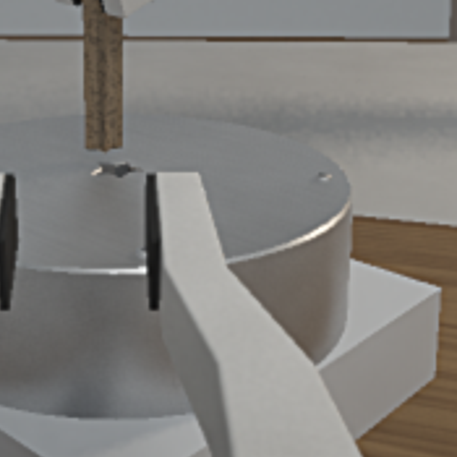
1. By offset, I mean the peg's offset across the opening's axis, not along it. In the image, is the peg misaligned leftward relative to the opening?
Yes
